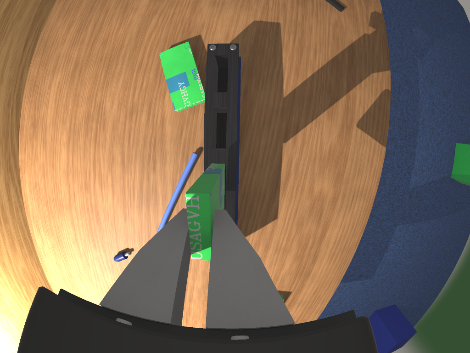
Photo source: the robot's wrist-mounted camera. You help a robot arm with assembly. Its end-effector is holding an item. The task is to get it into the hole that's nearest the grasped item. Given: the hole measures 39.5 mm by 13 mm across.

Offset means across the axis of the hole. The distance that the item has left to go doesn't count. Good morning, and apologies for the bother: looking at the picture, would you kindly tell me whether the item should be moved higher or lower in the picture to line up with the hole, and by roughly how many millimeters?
Lower, by 4 mm
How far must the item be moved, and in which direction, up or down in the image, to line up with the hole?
4 mm down
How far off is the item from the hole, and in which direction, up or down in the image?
4 mm up
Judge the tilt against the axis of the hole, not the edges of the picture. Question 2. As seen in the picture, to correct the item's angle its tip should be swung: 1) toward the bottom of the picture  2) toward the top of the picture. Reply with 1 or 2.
1
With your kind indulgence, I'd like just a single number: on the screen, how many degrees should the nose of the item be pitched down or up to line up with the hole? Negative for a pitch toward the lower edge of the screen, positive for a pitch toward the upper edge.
-3°
